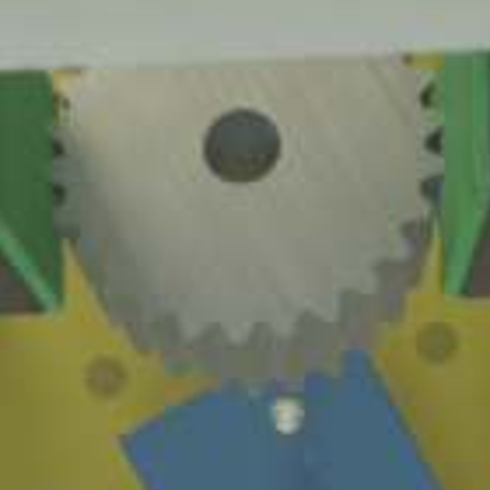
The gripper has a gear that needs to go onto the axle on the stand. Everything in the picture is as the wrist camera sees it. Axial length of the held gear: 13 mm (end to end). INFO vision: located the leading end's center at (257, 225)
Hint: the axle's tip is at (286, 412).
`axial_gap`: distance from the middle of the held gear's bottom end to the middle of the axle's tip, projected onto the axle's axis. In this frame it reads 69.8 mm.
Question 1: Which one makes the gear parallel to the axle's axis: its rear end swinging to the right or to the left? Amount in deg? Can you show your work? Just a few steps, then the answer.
Leading end at (257, 225)
10 mm back along its center line: (246, 168)
If it were straight, that would be at (247, 171)
The difference has a component of 1.2 px to the left
At about 10.64 px/mm, that's 1.2 / 10.64 = 0.1 mm
Its rear end leans asin(0.1 / 10) = 1° that way, so its leading end points to the right
Answer: Right, 1°

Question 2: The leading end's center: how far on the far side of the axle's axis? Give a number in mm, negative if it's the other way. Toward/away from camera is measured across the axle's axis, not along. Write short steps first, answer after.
Leading end at (257, 225), axle at (286, 412)
Gap along the axis ≈ 69.8 mm
Pushed straight on, it lands at (291, 425)
Its miss has a component of 13.2 px nearer to the camera
Scale that way ≈ 5.6 px/mm
Offset = 13.2 / 5.6 = 2.4 mm
Answer: -2.4
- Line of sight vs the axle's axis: 18°
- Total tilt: 2°
